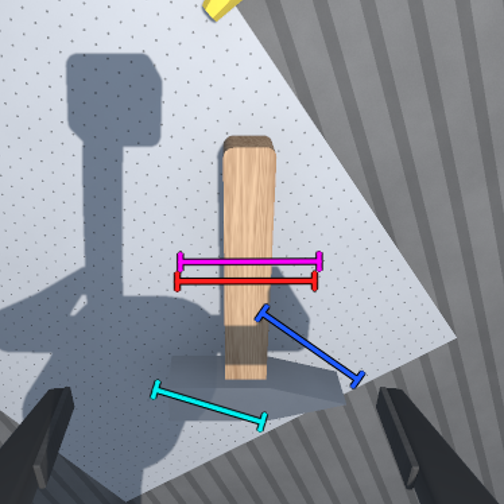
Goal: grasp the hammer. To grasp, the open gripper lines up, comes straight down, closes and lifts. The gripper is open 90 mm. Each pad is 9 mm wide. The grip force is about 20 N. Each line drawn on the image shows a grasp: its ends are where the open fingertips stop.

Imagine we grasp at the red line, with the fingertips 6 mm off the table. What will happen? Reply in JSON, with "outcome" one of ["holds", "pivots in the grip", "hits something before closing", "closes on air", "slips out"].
{"outcome": "pivots in the grip"}
